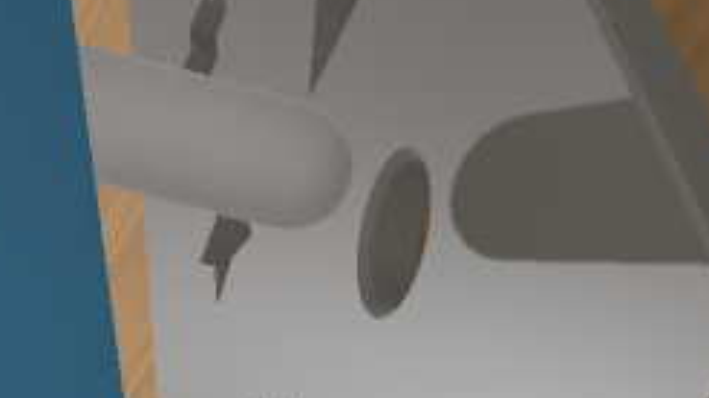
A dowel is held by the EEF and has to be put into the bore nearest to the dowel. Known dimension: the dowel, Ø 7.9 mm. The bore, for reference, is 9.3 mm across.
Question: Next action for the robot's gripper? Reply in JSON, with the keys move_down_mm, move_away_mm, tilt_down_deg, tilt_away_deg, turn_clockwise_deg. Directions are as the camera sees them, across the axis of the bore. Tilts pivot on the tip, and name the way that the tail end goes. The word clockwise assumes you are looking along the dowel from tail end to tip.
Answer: {"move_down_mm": 2.4, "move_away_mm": 1.4, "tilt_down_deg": 0, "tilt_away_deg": 0, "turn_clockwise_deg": 0}
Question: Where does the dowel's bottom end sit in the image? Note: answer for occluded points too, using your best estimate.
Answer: [346, 178]
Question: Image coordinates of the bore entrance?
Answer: [392, 231]
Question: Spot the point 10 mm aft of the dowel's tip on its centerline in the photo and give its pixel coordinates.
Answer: [190, 138]
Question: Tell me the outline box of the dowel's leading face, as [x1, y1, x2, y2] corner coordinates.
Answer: [334, 149, 358, 207]
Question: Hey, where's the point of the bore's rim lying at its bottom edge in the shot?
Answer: [376, 306]
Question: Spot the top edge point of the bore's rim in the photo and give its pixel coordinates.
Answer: [407, 156]
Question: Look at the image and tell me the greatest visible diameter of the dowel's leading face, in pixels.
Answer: 60
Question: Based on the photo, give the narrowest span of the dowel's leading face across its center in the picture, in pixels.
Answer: 21
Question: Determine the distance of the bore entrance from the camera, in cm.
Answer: 11.5 cm
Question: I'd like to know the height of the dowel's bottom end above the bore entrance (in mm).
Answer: 4
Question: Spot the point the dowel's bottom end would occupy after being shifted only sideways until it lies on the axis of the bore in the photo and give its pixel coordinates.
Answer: [330, 215]
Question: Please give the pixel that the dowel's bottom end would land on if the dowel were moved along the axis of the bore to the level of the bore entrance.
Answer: [409, 194]
